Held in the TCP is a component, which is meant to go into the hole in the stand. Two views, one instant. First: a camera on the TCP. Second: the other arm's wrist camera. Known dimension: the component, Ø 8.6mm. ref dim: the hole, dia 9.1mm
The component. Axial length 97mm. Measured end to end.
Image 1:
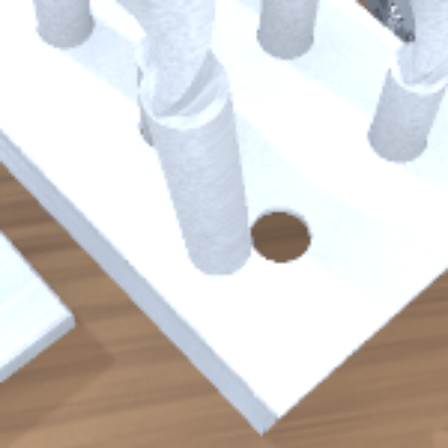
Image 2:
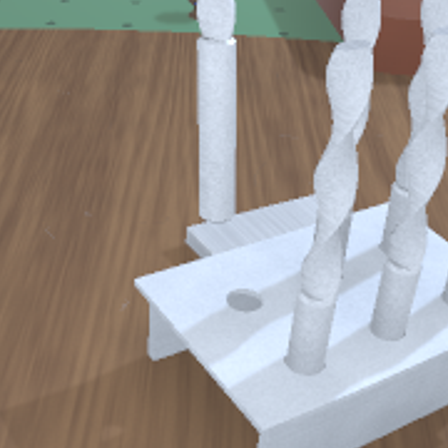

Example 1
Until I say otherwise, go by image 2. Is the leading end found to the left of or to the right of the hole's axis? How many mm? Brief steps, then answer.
Leading end at [216, 216], hole at [244, 300]
Gap along the axis ≈ 16.0 mm
Pushed straight in, it lands at [212, 271]
Its miss has a component of 34.4 px left
Scale that way ≈ 4.07 px/mm
Offset = 34.4 / 4.07 = 8.5 mm
So: 8.5 mm left
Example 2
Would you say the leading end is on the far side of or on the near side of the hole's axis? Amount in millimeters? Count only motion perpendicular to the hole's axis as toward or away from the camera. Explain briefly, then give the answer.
Image 2: leading end at [216, 216], hole at [244, 300]
Image 1: leading end at [220, 247], hole at [280, 234]
Let g be the gap along the axis, d the offset away from image 2's camera, and s the offset to the right in image 2
s ≈ -8.5 mm
In image 2 it looks 19.0 mm out along the axis: 0.79 g + 0.61 d + 0.02 s = 19.0
In image 1 it looks -7.5 mm across the axis (right is positive): -0.95 d - 0.3 s = -7.5
Solving: g = 16.1 mm, d = 10.6 mm
So: 10.6 mm to the far side
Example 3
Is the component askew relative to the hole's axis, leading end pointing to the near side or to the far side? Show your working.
If it were straight, the component would be seen about 58° from end-on
It's seen about 65° from end-on
Its rear end leans 65 - 58 = 7° to the far side, so its leading end points to the near side
So: Near side
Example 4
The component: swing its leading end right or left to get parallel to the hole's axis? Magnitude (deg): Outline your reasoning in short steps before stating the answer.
Leading end at [216, 216]
30 mm back along its center line: [217, 96]
If it were straight, that would be at [224, 102]
The difference has a component of 7.9 px left
At about 4.48 px/mm, that's 7.9 / 4.48 = 1.8 mm
Its rear end leans asin(1.8 / 30) = 3° that way, so its leading end points right
So: 3 degrees left
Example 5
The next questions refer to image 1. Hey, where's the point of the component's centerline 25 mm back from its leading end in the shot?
[202, 167]
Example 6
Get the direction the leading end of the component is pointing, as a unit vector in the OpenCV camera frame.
[0.09, 0.30, 0.95]
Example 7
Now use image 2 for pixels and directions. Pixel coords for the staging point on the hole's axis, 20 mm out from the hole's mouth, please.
[252, 229]
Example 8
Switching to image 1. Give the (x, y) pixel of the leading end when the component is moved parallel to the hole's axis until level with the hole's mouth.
[216, 294]
